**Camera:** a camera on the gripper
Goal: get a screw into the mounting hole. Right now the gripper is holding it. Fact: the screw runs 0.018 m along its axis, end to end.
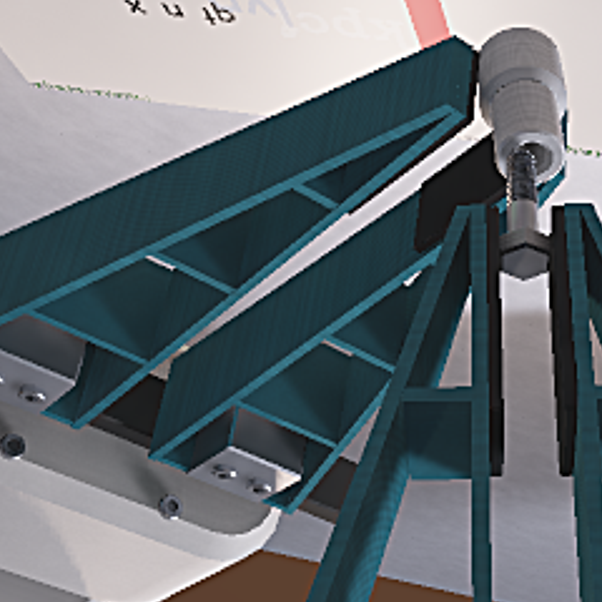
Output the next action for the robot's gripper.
Tilt the screw's back end 3° right and 6° toward the camera, pivoting on its tip. Shift the screw 1.4 mm right and 0.6 mm away from the camera. Then slide it straight in.
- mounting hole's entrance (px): [530, 159]
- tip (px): [520, 160]
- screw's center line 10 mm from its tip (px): [522, 216]
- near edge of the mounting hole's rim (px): [529, 145]
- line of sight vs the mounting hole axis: 38°
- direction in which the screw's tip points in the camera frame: [0.00, -0.74, 0.67]
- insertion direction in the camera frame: [-0.05, -0.65, 0.76]
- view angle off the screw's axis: 44°
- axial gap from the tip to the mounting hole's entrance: 0.9 mm
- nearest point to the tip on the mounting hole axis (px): [531, 163]
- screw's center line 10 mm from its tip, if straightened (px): [526, 209]
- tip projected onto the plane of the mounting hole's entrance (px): [520, 156]
